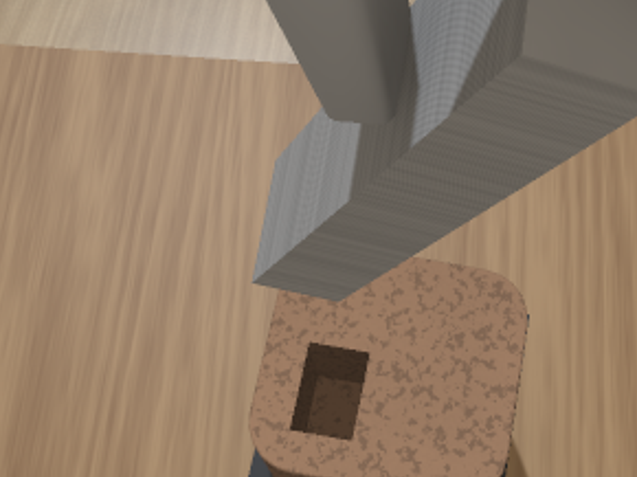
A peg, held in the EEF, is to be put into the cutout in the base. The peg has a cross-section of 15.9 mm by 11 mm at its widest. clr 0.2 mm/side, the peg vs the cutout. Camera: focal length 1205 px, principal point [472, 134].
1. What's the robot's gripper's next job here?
Swing the peg's top 20 degrees to the left and 4 degrees toward the top of the picture, pivoting on its tip. Roll it 3 degrees clockwise, as seen from its top. Move the peg 1 mm to the left and 4 mm toward the bottom of the picture. Then slide it straight in.
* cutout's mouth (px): [330, 390]
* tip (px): [306, 230]
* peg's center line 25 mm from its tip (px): [371, 174]
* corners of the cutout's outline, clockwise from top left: [309, 341], [370, 352], [352, 441], [289, 429]
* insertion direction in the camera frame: [-0.06, 0.41, 0.91]
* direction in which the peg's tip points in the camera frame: [-0.39, 0.31, 0.87]
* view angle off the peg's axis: 21 degrees
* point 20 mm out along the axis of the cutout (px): [324, 365]
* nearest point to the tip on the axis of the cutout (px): [300, 258]
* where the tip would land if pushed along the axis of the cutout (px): [334, 371]
